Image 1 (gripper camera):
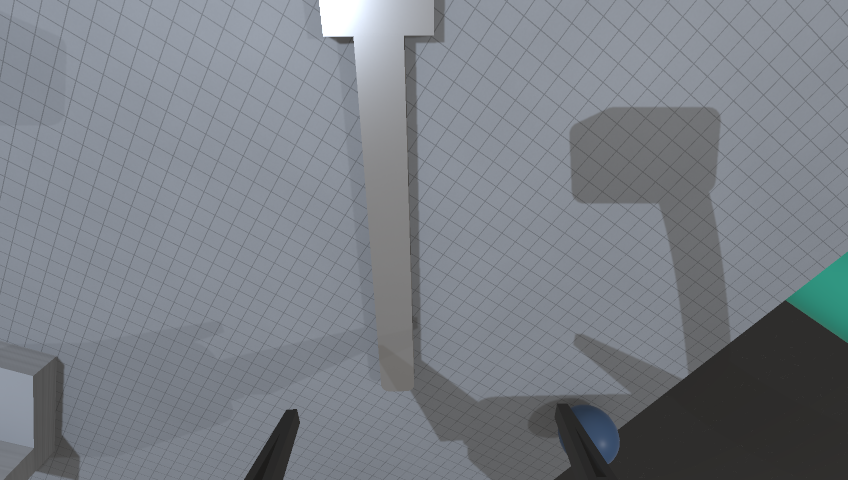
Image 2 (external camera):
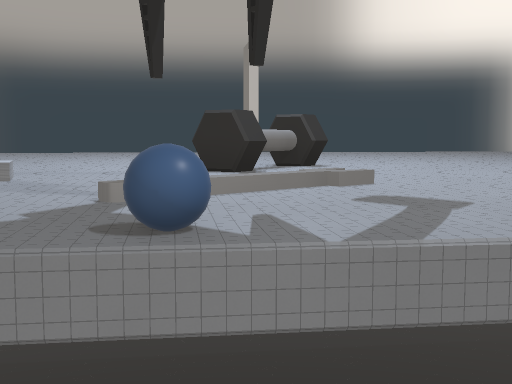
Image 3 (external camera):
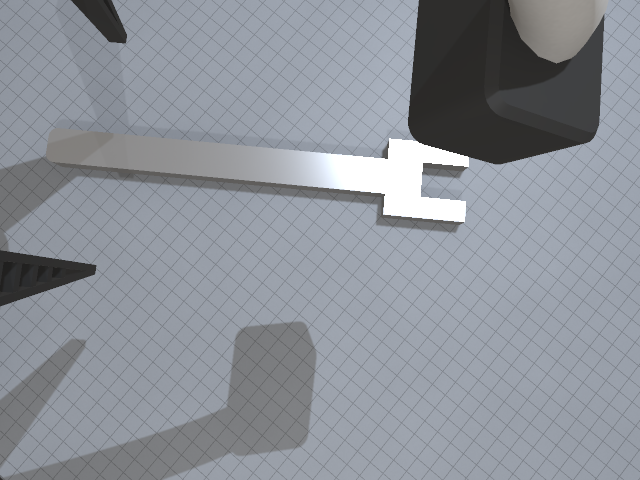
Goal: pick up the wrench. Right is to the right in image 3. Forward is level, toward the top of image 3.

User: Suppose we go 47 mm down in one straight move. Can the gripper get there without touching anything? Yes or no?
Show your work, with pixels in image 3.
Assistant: Path of the gripper's tip: [103, 151] to [143, 178]
Height above the table: 70 mm to 23 mm
Nothing is in the way.
Answer: Yes
